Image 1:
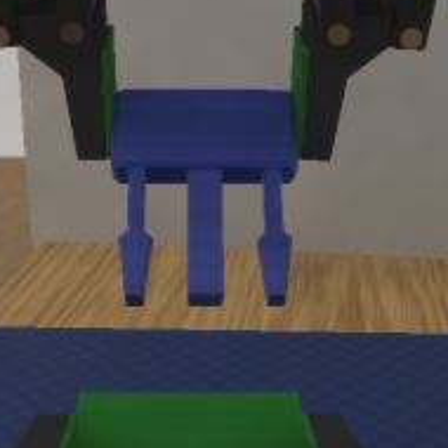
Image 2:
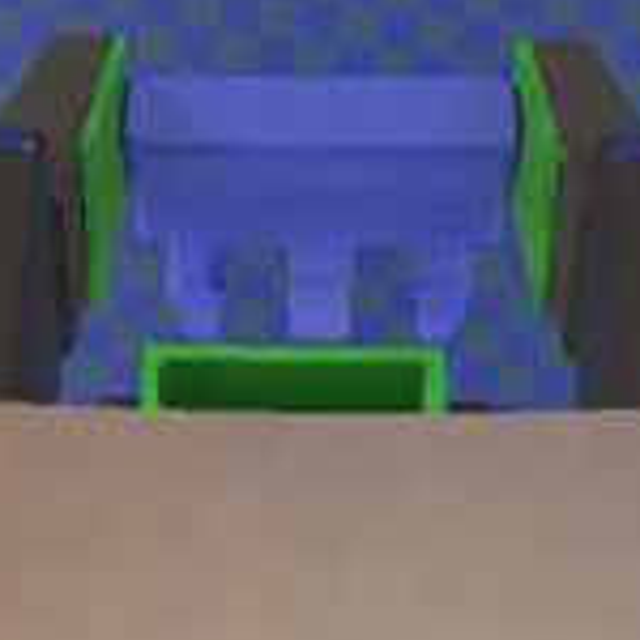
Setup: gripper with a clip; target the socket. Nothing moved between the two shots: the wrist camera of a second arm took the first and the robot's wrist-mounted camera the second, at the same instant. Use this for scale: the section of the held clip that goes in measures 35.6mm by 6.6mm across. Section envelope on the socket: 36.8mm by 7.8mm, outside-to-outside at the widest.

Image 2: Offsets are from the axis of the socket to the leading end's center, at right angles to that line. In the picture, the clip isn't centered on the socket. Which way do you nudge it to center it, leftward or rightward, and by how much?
Leftward, 3.4 mm
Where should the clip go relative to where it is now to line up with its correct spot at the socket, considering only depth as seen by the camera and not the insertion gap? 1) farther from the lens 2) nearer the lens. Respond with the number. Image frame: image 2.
2
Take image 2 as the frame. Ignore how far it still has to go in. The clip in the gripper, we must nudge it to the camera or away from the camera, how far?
To the camera, 1.1 mm.
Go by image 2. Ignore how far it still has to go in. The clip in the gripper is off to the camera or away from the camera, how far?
Away from the camera, 1.1 mm.
